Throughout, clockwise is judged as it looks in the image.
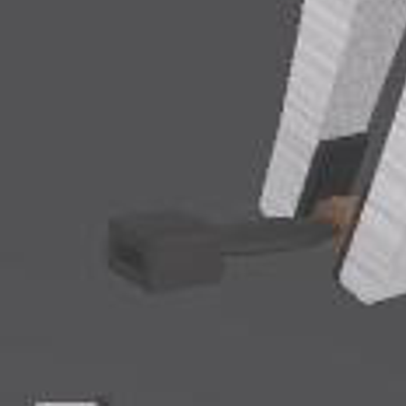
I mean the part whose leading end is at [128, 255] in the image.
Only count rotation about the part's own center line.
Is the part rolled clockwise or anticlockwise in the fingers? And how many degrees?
anticlockwise, 17.3°
